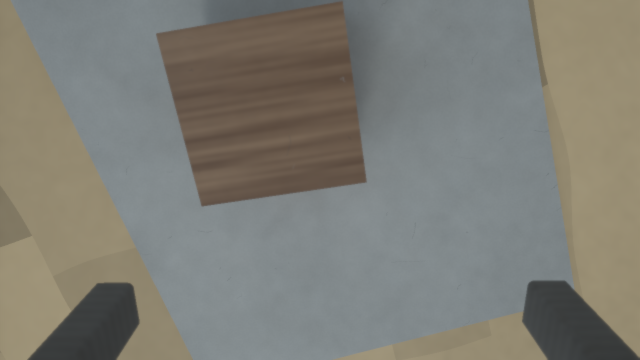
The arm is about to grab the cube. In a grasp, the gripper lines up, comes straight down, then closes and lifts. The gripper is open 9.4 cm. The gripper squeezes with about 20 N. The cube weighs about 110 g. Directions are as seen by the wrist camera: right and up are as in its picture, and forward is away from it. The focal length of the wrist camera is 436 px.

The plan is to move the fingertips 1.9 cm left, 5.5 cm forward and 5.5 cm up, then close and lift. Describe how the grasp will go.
It's held firmly, and lifts cleanly.
